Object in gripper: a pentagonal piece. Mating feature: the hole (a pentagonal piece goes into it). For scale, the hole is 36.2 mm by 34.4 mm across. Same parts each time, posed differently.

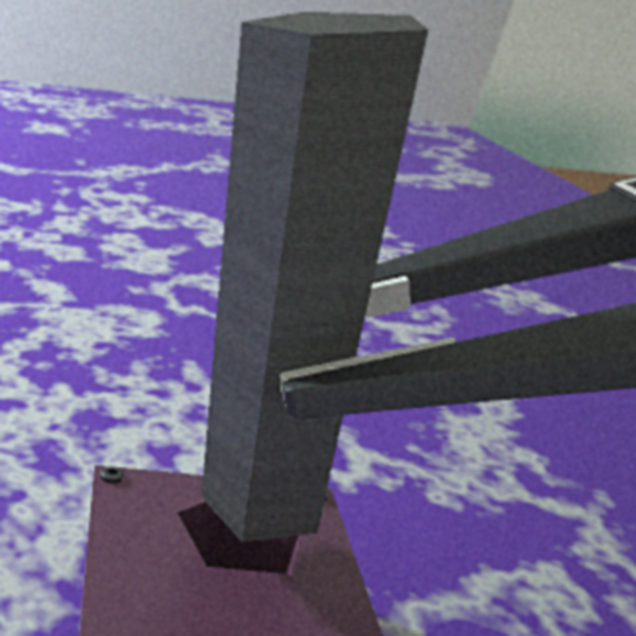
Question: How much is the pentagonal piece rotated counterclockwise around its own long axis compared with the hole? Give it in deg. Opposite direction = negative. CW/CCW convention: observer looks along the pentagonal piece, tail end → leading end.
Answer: 10

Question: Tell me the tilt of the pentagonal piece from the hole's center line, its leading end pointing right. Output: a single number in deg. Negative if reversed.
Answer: 5

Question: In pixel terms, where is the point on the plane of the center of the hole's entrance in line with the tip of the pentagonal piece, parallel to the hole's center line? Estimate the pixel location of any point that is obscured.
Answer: (253, 540)

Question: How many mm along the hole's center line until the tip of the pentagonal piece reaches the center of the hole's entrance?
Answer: 13.3 mm

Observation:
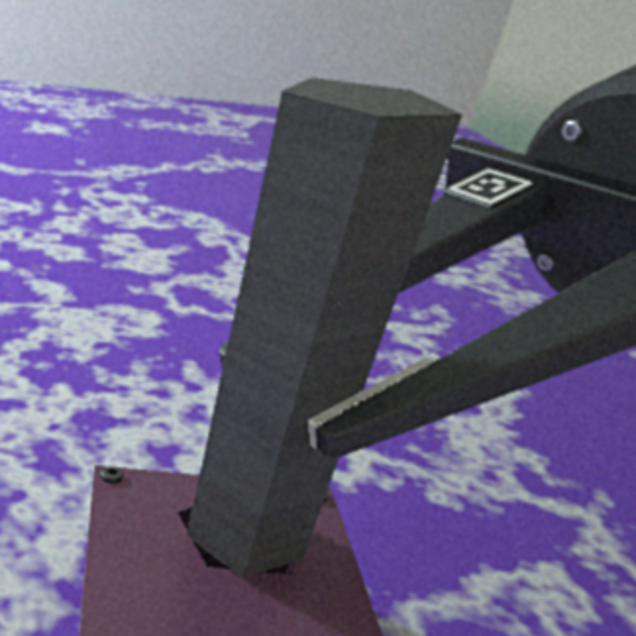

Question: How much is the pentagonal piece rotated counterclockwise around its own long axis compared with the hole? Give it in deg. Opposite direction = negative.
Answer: 28

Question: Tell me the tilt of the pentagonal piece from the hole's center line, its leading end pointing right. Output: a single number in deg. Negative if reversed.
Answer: -1

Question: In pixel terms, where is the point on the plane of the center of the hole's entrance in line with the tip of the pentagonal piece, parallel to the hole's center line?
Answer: (243, 538)

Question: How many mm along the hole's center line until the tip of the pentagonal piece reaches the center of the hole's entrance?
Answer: 1.8 mm

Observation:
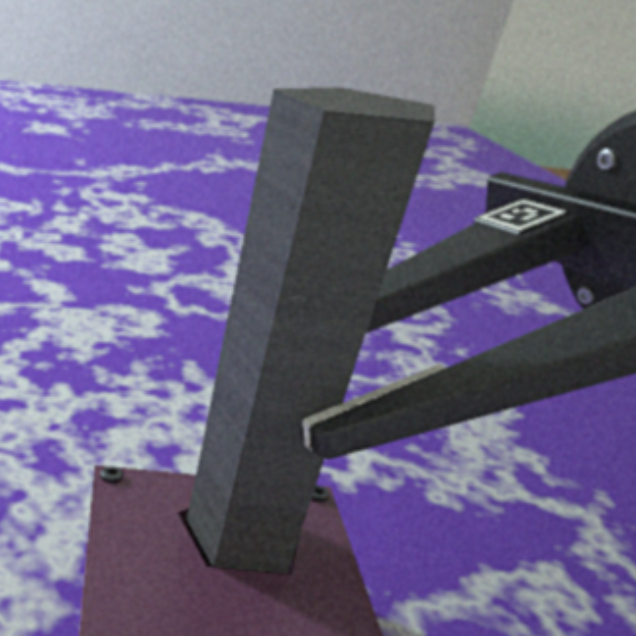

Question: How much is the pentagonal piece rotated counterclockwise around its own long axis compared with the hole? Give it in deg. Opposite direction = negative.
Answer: 0

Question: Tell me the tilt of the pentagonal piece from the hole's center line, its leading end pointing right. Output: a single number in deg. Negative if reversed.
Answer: 0

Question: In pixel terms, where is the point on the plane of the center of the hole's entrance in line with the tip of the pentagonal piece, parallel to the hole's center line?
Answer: (244, 536)

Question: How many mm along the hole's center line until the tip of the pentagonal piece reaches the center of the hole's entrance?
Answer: 0.2 mm
